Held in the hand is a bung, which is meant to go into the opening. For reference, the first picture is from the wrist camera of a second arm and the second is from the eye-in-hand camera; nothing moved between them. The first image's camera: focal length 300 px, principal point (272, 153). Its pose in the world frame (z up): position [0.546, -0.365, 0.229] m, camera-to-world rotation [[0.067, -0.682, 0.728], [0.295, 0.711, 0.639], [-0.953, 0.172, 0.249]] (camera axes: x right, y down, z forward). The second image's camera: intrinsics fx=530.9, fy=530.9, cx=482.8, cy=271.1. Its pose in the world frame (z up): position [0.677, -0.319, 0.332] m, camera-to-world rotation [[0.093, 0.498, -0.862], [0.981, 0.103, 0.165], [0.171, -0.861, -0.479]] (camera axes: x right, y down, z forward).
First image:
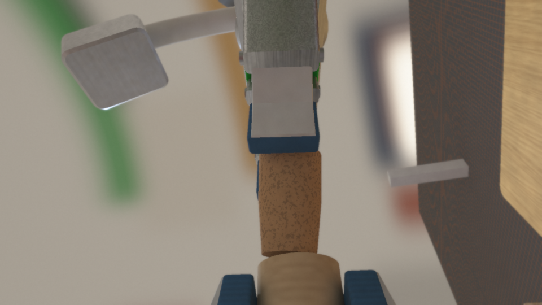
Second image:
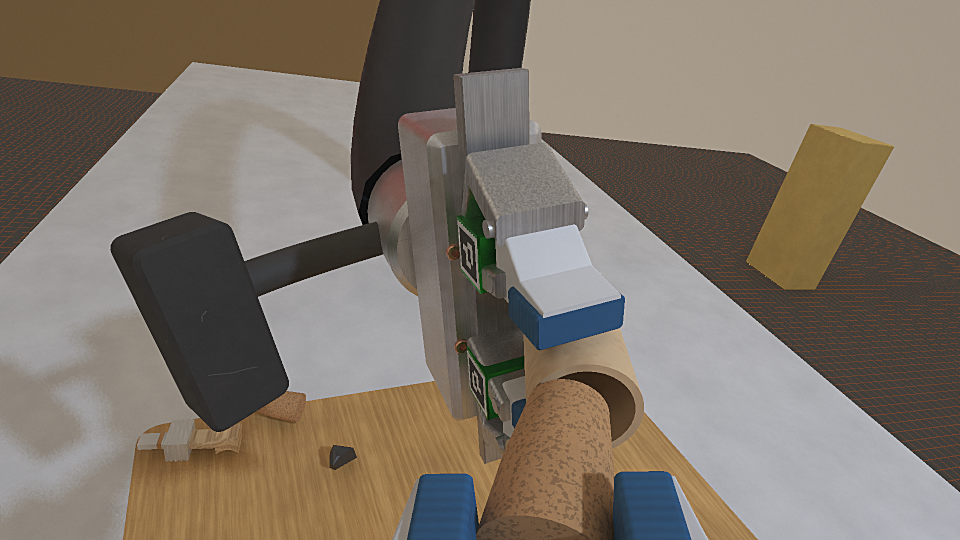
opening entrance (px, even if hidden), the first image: (298, 267)
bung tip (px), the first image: (289, 255)
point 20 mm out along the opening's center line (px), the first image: (295, 212)
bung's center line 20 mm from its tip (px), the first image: (289, 195)
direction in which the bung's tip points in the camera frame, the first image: [-0.03, 0.89, -0.45]
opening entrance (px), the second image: (584, 411)
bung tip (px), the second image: (567, 410)
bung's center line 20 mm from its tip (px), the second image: (554, 486)
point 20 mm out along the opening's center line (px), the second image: (597, 483)
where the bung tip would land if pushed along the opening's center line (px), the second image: (566, 402)
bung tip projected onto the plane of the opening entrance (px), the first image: (289, 263)
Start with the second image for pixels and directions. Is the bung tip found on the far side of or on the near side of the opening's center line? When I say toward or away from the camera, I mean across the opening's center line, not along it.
near side
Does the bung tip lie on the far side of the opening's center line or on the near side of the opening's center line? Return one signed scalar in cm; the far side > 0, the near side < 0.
-0.32
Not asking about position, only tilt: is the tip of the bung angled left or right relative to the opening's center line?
right
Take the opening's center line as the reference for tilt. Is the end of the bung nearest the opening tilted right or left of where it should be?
right
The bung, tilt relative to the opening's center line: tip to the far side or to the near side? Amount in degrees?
near side, 1.4°
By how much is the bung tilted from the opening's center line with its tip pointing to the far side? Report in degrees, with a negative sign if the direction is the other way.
-1.4
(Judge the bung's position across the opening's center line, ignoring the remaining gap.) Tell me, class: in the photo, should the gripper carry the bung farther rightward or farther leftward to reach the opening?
It should carry it farther rightward.
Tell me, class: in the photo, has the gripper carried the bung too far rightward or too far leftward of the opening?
It has carried it too far leftward.
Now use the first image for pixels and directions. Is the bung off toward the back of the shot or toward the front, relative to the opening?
Toward the front
